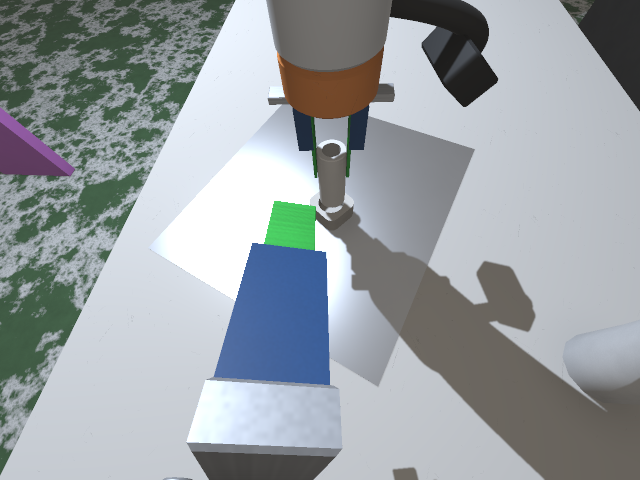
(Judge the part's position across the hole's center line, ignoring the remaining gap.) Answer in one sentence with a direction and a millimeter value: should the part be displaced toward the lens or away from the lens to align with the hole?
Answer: It should be displaced 5.3 mm away from the lens.

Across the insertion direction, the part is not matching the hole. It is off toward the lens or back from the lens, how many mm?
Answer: Toward the lens, 5.3 mm.

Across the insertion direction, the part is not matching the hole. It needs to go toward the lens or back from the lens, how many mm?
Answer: Back from the lens, 5.3 mm.
